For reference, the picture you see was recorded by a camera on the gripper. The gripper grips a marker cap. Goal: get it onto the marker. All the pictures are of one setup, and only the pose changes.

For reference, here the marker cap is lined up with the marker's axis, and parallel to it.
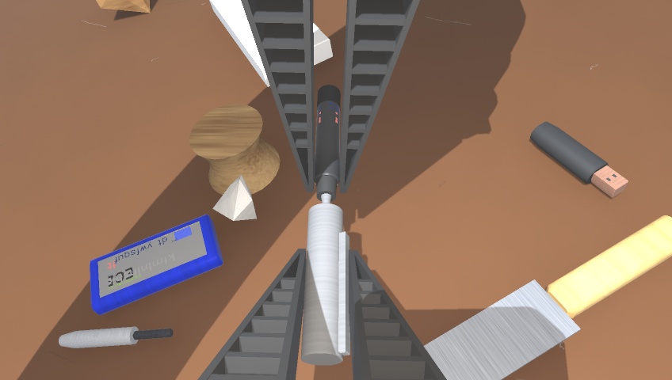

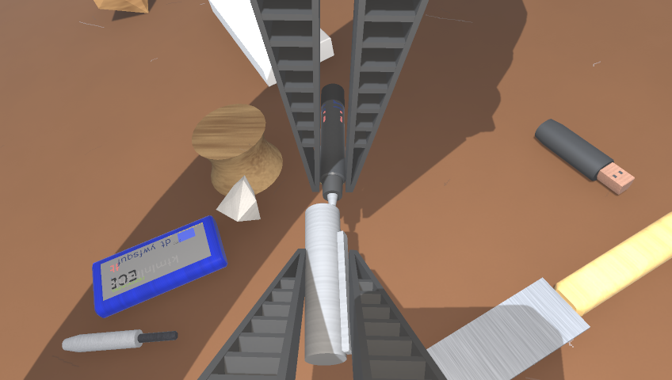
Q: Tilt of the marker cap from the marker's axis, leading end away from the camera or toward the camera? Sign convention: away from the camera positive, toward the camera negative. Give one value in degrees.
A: 0.0
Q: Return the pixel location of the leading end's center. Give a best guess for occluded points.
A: [322, 212]
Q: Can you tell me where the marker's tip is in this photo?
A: [332, 206]

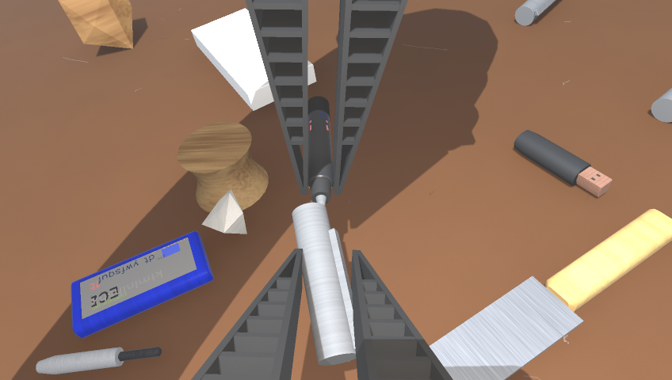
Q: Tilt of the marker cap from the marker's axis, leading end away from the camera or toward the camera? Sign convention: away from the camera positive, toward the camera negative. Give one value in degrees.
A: -9.9
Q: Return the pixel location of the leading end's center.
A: [309, 211]
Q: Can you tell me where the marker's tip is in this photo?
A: [321, 207]

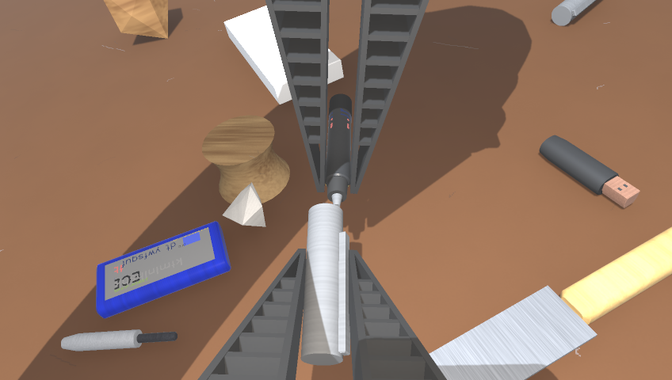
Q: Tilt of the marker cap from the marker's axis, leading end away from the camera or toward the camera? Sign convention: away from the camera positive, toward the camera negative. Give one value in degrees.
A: -5.2
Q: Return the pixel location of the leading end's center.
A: [325, 212]
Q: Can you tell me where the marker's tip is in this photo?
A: [336, 206]

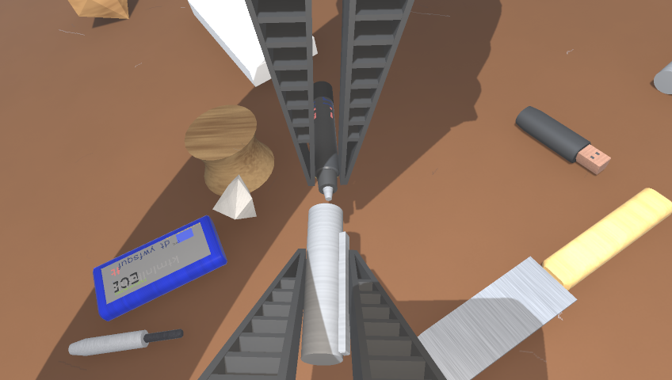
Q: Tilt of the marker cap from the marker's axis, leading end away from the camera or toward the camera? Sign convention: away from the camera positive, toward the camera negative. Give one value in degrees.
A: 0.4
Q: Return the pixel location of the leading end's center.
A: [325, 212]
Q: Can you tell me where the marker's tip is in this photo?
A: [328, 199]

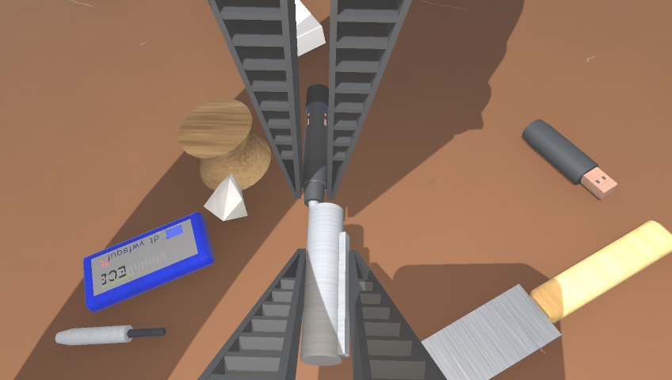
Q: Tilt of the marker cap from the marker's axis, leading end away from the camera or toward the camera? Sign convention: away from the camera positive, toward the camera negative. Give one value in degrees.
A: 2.2
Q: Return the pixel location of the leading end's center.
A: [326, 211]
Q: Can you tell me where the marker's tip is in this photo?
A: [313, 213]

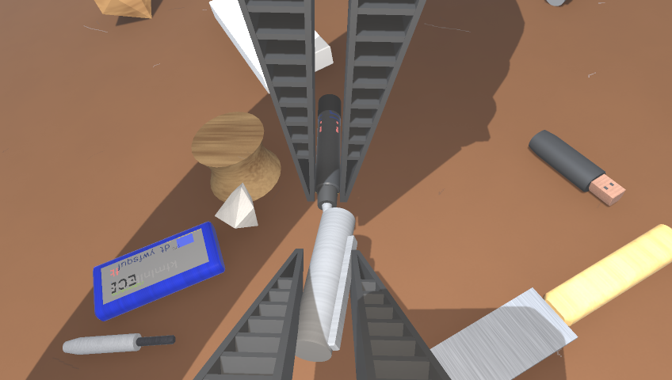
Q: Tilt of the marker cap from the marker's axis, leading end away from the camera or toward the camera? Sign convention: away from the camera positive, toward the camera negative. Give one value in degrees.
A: 9.0
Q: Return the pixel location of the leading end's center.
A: [338, 218]
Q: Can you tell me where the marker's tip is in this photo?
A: [326, 215]

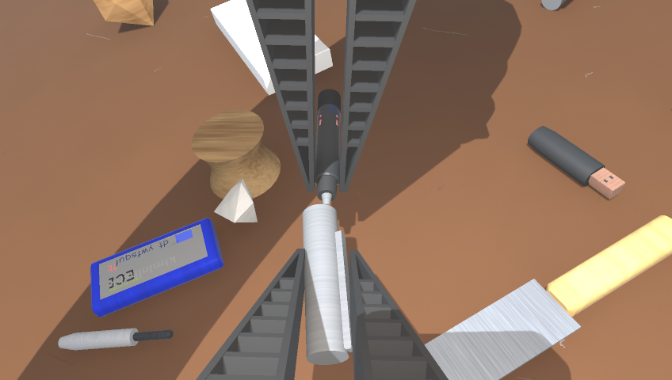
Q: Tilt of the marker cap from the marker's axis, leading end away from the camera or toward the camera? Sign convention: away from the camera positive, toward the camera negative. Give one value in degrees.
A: 0.1
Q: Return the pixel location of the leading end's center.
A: [319, 213]
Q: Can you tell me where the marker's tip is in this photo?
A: [326, 205]
